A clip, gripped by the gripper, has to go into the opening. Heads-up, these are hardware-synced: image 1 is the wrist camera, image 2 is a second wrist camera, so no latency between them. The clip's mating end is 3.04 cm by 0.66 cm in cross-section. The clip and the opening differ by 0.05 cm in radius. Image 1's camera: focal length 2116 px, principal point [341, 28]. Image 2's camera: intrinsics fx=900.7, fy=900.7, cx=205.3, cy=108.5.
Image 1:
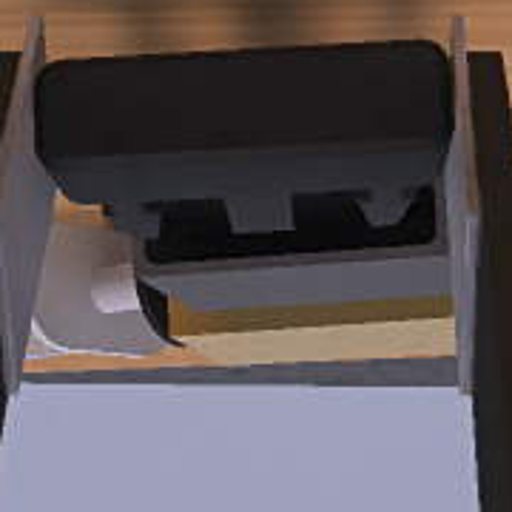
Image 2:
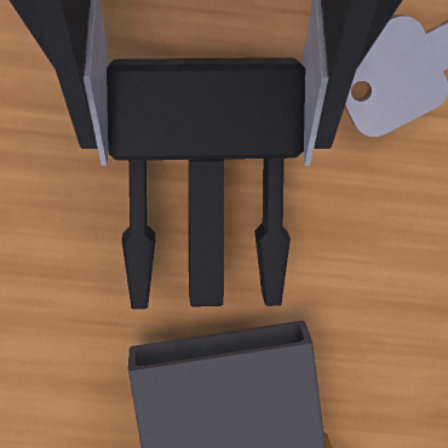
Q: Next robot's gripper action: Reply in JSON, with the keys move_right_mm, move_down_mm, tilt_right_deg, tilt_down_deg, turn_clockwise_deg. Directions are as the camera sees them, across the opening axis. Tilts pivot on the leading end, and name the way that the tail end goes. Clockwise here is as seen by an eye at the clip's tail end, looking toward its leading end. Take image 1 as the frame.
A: {"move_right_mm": 1.2, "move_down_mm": 0.6, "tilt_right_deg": -8, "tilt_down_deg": 0, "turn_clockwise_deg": 0}
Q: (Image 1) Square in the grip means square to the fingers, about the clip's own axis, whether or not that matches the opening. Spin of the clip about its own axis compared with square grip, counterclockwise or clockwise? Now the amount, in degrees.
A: 3 degrees counterclockwise
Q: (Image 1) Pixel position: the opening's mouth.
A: [288, 219]
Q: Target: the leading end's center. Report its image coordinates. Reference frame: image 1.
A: [262, 200]
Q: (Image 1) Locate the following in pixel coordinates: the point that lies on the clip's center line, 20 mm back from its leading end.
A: [254, 161]
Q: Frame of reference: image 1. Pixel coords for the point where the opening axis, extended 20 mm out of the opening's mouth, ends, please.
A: [255, 185]
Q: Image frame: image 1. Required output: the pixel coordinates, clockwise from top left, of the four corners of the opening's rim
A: [142, 196], [433, 173], [438, 243], [144, 265]
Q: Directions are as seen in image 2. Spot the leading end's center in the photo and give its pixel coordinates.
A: [205, 300]
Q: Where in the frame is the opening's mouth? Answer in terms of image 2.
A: [218, 344]
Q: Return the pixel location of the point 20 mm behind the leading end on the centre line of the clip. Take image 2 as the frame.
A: [205, 195]
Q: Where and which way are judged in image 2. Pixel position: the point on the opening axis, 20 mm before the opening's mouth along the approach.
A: [204, 243]
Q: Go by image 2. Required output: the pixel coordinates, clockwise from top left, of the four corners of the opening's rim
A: [135, 348], [298, 323], [305, 341], [134, 367]
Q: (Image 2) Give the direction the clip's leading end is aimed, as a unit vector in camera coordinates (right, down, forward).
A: [0.00, 0.98, 0.19]
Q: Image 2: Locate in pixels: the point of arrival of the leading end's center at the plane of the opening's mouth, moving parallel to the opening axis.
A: [212, 344]
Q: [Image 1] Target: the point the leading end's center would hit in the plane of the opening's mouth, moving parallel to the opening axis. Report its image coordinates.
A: [276, 214]
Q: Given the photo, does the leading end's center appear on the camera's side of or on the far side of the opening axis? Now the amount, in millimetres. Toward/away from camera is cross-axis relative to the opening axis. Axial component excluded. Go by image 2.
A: 0.6 mm to the far side
